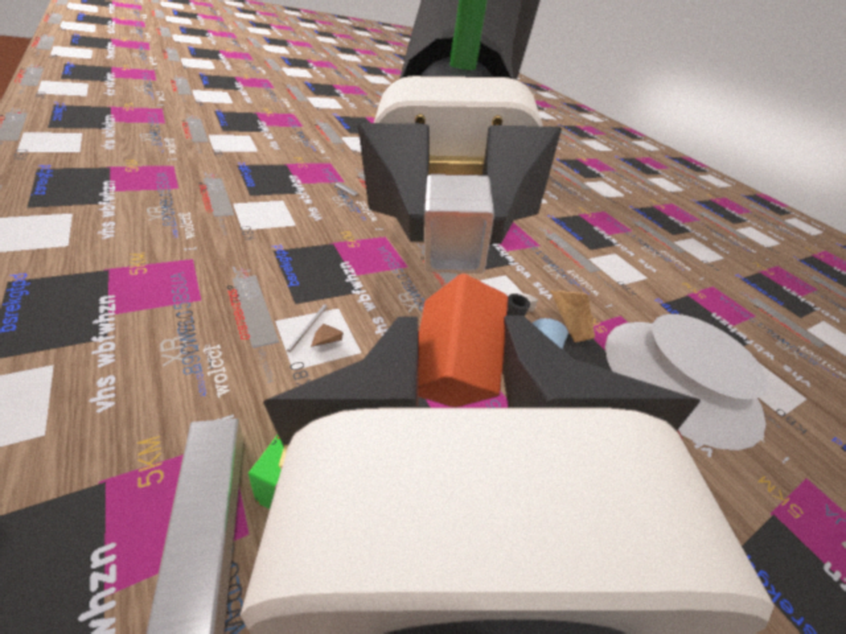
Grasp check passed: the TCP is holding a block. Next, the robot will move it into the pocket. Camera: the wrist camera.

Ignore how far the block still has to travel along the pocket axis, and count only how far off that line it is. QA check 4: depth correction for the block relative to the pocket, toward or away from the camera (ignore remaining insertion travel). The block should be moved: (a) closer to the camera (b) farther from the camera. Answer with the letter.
a
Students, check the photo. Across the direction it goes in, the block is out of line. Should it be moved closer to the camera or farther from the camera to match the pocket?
Closer
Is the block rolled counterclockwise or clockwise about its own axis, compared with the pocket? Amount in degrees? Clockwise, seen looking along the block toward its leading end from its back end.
clockwise, 30°
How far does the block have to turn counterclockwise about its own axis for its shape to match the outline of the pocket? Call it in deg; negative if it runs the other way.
+30
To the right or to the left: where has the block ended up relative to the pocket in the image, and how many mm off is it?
To the right, 2 mm
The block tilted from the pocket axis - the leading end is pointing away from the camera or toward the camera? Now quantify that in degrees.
toward, 11°
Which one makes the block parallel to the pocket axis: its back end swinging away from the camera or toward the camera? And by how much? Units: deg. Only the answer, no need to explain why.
toward, 11°
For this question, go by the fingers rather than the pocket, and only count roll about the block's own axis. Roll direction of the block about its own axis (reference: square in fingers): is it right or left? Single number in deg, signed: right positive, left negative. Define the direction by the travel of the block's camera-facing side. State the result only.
+29
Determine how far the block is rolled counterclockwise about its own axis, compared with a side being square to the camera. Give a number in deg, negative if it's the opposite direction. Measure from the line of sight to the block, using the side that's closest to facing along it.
-31
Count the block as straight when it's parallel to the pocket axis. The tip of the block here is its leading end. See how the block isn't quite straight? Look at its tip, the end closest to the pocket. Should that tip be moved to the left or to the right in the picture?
Left
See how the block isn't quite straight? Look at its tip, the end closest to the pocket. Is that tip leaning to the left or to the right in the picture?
Right
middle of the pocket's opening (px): (456, 244)
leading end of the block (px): (464, 298)
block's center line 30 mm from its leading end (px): (453, 380)
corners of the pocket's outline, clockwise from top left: (431, 215), (487, 216), (479, 270), (430, 269)
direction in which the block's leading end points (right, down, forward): [0.16, -0.87, 0.46]
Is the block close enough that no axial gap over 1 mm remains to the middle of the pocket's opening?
no
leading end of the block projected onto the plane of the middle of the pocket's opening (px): (462, 246)
